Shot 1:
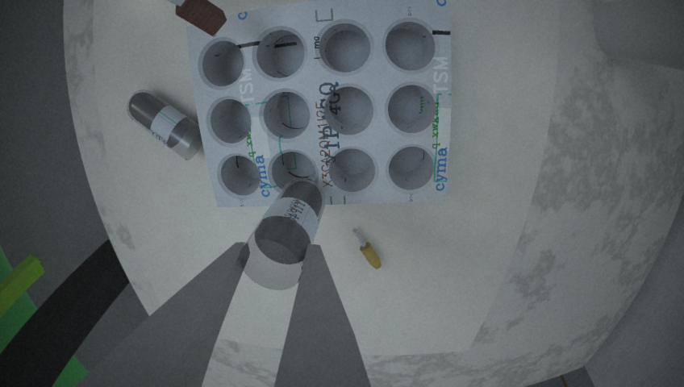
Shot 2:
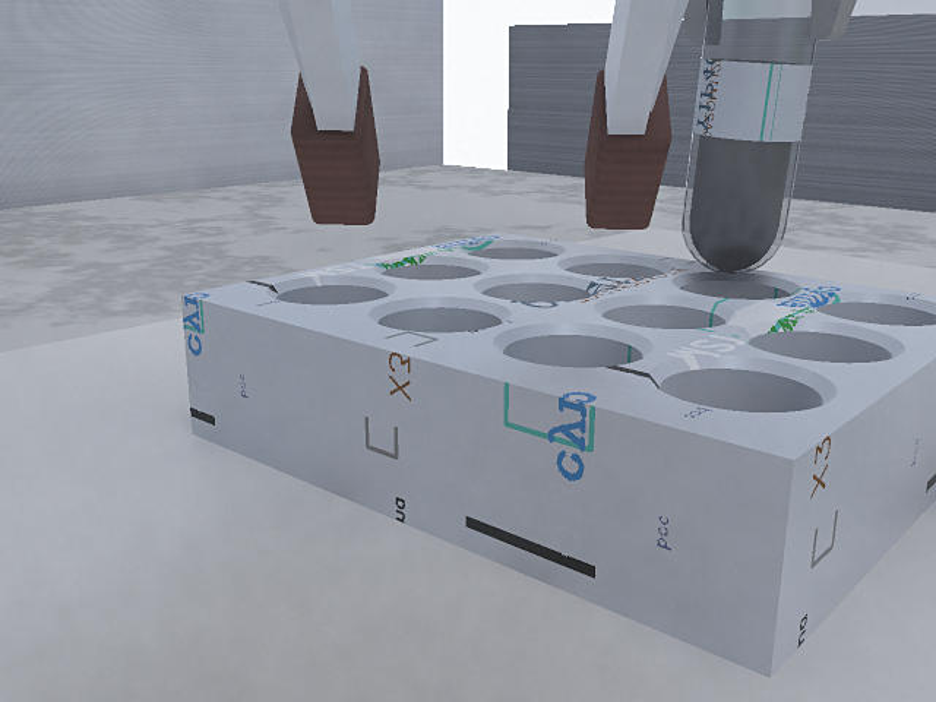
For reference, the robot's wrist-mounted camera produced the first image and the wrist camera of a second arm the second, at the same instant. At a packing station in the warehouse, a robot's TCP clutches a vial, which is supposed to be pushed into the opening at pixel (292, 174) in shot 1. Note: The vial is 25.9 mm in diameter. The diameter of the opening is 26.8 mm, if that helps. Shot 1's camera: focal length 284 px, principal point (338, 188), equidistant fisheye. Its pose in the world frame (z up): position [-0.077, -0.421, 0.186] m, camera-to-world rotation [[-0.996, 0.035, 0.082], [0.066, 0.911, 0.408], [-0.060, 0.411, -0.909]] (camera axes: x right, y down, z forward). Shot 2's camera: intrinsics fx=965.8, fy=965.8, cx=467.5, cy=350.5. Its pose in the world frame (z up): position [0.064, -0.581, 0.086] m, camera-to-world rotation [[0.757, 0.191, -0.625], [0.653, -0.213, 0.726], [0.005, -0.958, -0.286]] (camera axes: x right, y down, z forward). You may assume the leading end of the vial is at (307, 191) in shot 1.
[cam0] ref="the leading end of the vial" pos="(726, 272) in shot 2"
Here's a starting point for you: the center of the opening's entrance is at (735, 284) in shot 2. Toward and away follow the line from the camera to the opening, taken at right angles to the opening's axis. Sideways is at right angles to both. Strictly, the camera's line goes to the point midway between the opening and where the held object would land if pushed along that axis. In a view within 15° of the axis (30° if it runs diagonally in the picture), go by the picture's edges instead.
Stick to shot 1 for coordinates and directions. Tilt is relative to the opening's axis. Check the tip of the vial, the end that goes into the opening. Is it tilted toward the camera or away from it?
Toward the camera

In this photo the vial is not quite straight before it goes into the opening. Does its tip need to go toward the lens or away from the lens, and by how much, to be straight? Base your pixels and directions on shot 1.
Away from the lens, 2°

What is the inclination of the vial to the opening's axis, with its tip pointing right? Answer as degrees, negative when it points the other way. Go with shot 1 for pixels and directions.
3

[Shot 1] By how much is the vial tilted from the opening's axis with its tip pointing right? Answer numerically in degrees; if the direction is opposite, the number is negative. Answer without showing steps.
3

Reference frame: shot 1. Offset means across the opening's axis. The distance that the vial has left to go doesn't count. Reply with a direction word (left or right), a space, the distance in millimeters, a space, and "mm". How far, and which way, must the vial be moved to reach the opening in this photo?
left 12 mm

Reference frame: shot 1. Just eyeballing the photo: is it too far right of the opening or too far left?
It's too far right.

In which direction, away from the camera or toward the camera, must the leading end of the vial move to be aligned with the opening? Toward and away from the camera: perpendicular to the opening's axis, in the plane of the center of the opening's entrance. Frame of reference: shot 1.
Toward

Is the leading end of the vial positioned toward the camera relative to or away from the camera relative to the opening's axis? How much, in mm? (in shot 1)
Away, 6 mm

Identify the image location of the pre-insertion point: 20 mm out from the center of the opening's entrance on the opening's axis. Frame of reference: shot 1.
(284, 188)

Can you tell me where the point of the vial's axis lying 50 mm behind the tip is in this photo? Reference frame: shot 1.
(283, 238)

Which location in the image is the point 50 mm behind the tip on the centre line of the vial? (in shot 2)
(755, 70)

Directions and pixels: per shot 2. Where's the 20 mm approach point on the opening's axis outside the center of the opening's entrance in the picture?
(742, 202)

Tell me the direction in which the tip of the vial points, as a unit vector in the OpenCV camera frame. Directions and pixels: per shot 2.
[-0.05, 0.95, 0.32]

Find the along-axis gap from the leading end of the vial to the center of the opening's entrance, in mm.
0 mm

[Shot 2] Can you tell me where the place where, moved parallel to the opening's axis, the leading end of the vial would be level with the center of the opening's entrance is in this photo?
(726, 273)

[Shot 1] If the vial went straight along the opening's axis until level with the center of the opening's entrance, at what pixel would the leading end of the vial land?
(307, 191)

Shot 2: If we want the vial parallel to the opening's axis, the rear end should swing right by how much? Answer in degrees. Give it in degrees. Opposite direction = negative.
-3

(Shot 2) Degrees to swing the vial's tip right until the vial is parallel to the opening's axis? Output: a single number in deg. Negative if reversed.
3
